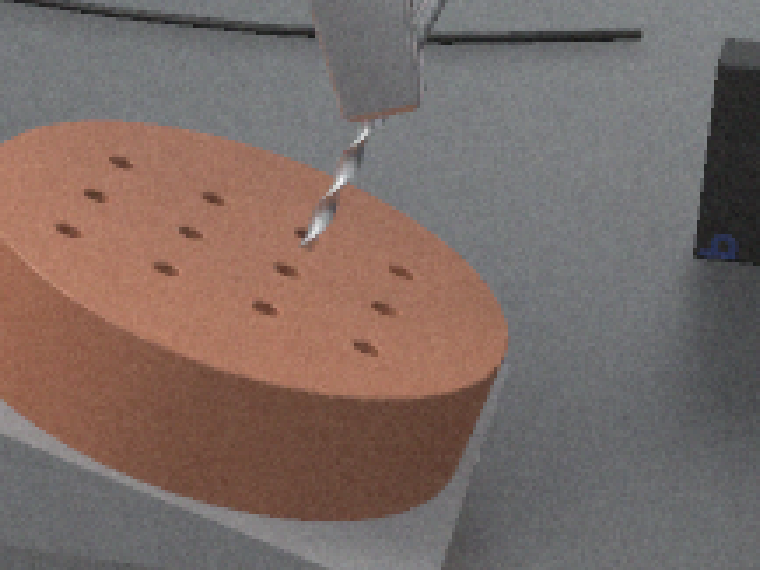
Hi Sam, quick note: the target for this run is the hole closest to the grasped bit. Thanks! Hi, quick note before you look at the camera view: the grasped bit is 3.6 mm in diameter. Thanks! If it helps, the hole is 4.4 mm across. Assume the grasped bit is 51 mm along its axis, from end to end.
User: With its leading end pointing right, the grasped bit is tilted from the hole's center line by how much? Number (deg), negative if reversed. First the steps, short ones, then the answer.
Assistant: Leading end at (305, 248)
30 mm back along its center line: (391, 81)
If it were straight, that would be at (368, 82)
The difference has a component of 22.1 px right
At about 6.41 px/mm, that's 22.1 / 6.41 = 3.4 mm
Its back end leans asin(3.4 / 30) = 7° that way, so its leading end points left
Answer: -7

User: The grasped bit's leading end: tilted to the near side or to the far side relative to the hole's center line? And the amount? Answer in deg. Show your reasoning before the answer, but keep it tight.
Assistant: If it were straight, the grasped bit would be seen about 67° from end-on
It's seen about 81° from end-on
Its back end leans 81 - 67 = 14° to the far side, so its leading end points to the near side
Answer: 14° to the near side

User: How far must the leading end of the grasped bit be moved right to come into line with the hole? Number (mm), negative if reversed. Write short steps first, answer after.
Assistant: Leading end at (305, 248), hole at (288, 270)
Gap along the axis ≈ 5.0 mm
Pushed straight in, it lands at (295, 274)
Its miss has a component of 8.1 px right
Scale that way ≈ 6.2 px/mm
Offset = 8.1 / 6.2 = 1.3 mm
Answer: -1.3

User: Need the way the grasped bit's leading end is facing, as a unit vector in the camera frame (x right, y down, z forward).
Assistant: [-0.41, 0.87, 0.28]

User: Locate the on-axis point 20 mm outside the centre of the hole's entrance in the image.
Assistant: (329, 162)
